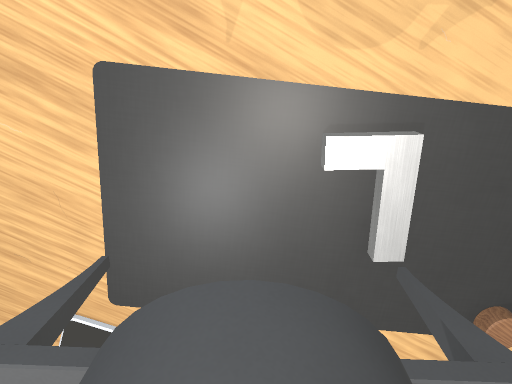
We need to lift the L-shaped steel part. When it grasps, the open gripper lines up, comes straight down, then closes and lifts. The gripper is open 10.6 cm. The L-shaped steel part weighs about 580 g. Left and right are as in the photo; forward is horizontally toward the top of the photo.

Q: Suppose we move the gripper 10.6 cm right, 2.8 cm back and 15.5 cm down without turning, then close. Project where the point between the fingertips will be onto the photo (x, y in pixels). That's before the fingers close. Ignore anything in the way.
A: (381, 192)

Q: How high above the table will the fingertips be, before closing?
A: 1.0 cm

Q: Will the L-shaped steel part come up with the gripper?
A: Yes.

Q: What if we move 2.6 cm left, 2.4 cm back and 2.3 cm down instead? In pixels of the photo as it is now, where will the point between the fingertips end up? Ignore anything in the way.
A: (198, 281)

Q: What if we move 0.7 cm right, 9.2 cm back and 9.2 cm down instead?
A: (265, 302)

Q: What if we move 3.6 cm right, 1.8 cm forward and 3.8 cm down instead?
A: (333, 185)

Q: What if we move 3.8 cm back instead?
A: (253, 345)
